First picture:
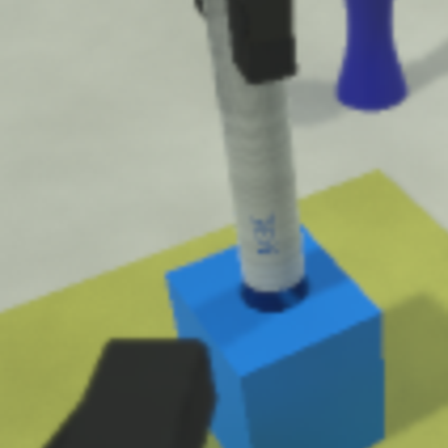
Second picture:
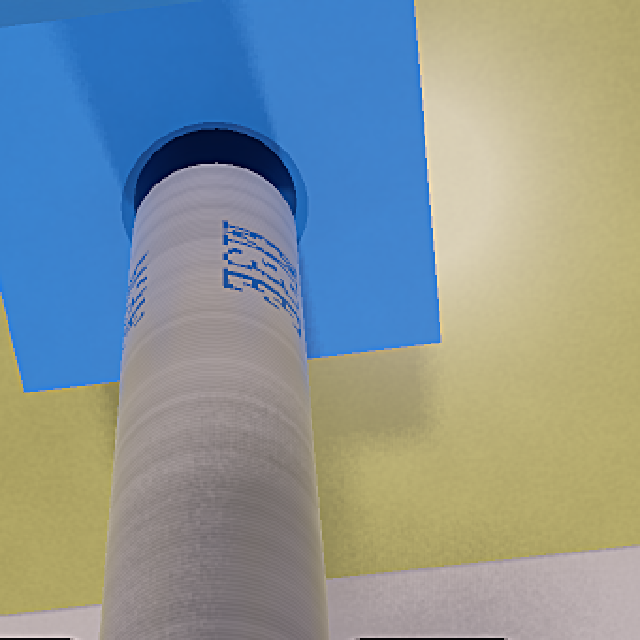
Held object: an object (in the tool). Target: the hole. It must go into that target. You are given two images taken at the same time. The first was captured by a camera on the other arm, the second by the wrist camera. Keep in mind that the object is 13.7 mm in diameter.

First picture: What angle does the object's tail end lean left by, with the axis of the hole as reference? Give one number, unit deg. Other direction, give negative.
0

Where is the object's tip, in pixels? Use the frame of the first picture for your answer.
(273, 270)

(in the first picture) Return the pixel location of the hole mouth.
(275, 288)

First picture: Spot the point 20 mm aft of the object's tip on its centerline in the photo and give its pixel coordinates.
(264, 199)

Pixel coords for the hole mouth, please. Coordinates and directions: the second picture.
(214, 209)

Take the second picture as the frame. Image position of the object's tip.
(214, 238)

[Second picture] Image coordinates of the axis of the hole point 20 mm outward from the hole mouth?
(214, 325)

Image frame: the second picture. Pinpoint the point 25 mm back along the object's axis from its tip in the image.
(214, 397)

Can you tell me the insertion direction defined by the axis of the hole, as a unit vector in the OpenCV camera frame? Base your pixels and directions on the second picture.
[0.00, -0.56, 0.83]

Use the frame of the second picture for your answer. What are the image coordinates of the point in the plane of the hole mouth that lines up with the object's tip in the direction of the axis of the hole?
(214, 210)

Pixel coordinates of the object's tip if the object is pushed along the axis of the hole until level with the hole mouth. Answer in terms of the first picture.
(275, 288)

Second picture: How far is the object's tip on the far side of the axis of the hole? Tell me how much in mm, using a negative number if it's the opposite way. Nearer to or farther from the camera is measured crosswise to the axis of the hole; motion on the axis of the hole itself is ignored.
0.1
